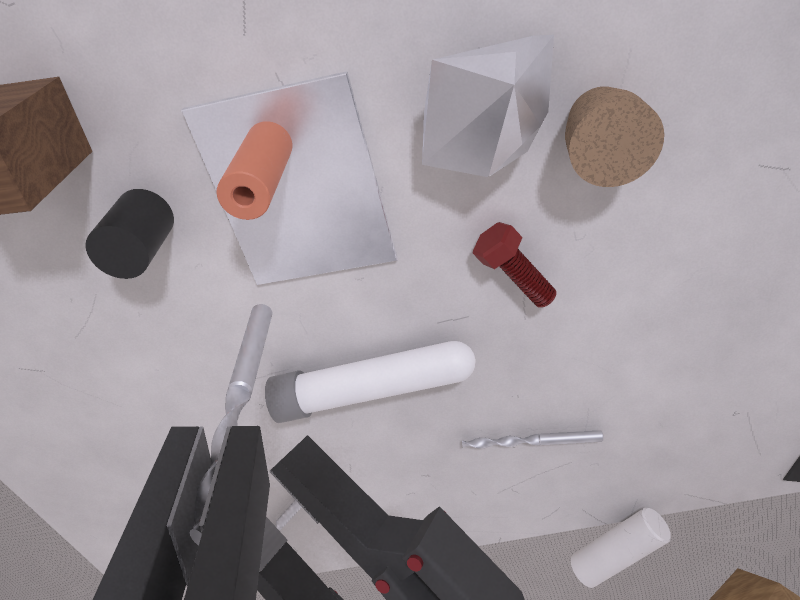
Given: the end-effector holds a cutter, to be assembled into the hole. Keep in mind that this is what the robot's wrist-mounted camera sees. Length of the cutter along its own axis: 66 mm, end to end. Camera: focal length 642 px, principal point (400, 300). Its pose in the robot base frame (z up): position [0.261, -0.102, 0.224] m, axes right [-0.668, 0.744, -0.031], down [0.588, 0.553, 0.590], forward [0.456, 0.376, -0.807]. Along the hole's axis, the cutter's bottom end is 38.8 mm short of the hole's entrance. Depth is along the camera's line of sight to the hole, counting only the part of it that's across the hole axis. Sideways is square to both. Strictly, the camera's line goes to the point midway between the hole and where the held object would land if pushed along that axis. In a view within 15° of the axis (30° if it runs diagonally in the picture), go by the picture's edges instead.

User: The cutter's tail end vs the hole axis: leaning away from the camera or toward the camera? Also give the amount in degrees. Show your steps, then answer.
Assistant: Leading end at (262, 311)
50 mm back along its center line: (218, 465)
If it were straight, that would be at (209, 467)
The difference has a component of 4.6 px toward the camera
At about 3.32 px/mm, that's 4.6 / 3.32 = 1.4 mm
Its tail end leans asin(1.4 / 50) = 2° that way, so its leading end points away from the camera
=> Toward, 2°
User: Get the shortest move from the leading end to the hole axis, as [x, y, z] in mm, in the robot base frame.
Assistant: [-1.2, -17.3, 0.0]
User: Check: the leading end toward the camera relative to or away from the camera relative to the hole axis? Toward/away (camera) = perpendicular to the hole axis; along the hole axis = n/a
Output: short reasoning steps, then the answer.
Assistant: Leading end at (262, 311), hole at (243, 196)
Gap along the axis ≈ 38.8 mm
Pushed straight in, it lands at (288, 234)
Its miss has a component of 16.9 px away from the camera
Scale that way ≈ 2.85 px/mm
Offset = 16.9 / 2.85 = 5.9 mm
=> Away
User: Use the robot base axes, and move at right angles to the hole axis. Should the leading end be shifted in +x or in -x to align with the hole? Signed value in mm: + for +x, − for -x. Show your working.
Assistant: Move right ≈ -16.3 mm, along [-0.28, 0.96, 0.00]
Move away from the camera ≈ -5.9 mm, along [0.96, 0.28, 0.00]
x: -16.3 × -0.28 + -5.9 × 0.96 = -1.1 mm
=> -1.1
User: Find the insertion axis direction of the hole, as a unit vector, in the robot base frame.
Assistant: [0.00, 0.00, -1.00]
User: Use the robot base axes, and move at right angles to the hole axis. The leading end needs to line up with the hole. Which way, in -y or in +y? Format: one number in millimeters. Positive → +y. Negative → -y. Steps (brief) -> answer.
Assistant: Move right ≈ -16.3 mm, along [-0.28, 0.96, 0.00]
Move away from the camera ≈ -5.9 mm, along [0.96, 0.28, 0.00]
y: -16.3 × 0.96 + -5.9 × 0.28 = -17.3 mm
=> -17.3
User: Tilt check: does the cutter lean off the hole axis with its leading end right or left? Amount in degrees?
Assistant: Left, 2°
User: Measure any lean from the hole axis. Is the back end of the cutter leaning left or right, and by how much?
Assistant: Right, 2°
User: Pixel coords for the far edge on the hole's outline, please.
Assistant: (239, 205)
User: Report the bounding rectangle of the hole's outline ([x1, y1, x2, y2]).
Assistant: [232, 187, 253, 206]
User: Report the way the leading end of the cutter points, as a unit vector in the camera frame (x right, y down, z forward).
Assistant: [-0.01, -0.58, 0.81]
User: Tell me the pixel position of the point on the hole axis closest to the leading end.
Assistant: (207, 269)
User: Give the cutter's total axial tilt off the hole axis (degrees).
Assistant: 2°
